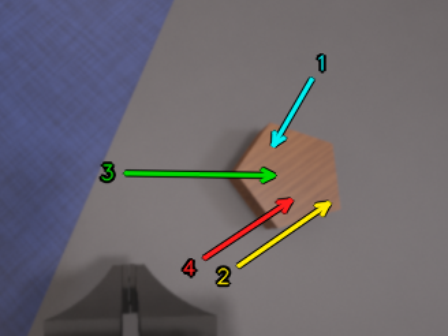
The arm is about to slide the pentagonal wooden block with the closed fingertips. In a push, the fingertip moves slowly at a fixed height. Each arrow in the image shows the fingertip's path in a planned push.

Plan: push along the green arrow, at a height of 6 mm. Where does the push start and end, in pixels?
From (126, 173) to (273, 175)

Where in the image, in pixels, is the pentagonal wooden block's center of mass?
(284, 176)

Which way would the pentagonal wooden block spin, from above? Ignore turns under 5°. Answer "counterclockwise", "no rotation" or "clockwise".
no rotation
